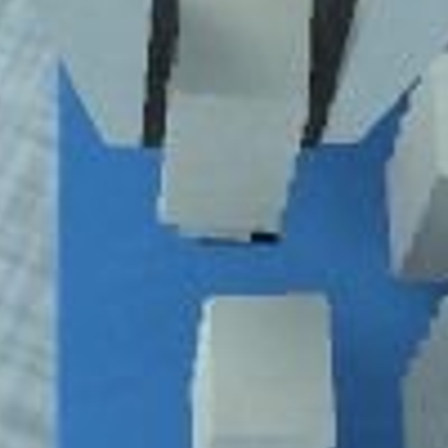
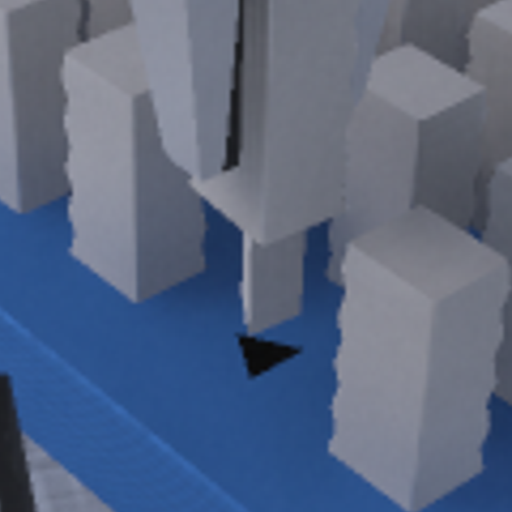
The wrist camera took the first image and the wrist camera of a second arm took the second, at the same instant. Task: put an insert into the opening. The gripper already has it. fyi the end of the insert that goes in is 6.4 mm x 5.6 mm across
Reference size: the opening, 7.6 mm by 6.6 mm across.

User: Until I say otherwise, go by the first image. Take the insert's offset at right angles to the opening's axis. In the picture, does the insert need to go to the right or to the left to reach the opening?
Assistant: It needs to go to the right.

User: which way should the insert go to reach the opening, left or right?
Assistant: right

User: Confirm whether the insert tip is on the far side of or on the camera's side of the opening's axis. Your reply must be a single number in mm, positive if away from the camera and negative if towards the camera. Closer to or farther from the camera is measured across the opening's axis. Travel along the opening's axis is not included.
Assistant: -3.3

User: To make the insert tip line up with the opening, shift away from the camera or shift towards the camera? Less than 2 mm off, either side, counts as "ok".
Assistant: away

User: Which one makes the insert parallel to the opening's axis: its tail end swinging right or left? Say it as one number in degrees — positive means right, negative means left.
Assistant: 0
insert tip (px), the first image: (214, 220)
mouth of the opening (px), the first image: (240, 222)
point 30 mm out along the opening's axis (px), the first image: (264, 89)
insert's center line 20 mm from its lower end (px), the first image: (228, 131)
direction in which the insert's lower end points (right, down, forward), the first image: [-0.01, 0.41, 0.91]
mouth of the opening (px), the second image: (264, 354)
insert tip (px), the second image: (263, 316)
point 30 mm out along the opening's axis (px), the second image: (273, 103)
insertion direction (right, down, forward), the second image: [-0.01, 0.71, 0.70]
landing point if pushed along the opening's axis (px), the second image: (261, 379)
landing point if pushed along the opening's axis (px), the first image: (210, 251)

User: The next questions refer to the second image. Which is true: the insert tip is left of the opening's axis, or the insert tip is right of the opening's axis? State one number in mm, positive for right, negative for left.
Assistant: -0.2
